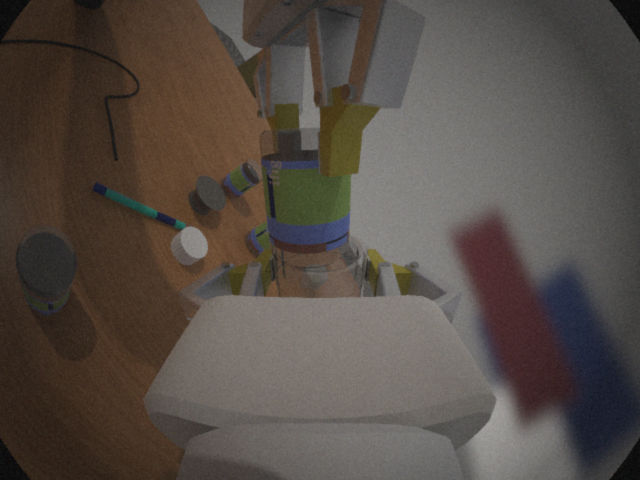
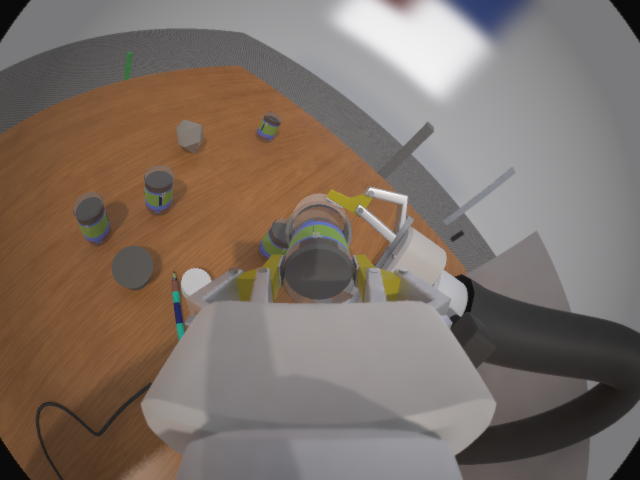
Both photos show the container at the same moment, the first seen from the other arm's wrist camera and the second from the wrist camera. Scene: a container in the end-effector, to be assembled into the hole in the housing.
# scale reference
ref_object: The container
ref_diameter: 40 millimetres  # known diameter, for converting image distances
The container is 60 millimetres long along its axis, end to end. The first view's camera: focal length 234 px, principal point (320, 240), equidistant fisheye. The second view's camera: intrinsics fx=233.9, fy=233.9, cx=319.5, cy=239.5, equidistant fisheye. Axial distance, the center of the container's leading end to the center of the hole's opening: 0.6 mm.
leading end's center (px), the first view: (309, 248)
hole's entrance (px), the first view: (320, 247)
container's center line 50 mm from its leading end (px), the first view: (305, 149)
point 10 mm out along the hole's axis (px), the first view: (320, 229)
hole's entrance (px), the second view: (318, 234)
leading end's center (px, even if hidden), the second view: (318, 242)
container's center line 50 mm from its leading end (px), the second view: (318, 272)
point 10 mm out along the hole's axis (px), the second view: (318, 238)
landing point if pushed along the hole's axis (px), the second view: (318, 241)
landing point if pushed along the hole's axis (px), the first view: (309, 249)
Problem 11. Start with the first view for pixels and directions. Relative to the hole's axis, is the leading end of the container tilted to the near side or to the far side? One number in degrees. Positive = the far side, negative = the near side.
1
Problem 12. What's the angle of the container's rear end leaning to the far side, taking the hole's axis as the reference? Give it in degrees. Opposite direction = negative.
-1
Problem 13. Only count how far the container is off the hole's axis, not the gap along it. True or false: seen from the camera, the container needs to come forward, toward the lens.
False
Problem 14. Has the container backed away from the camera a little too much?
No
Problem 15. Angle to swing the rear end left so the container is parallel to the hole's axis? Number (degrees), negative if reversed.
-1
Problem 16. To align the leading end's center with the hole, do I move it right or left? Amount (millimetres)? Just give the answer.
right, 5.4 mm
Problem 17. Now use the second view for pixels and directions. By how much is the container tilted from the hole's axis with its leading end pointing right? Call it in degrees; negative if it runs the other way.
-1
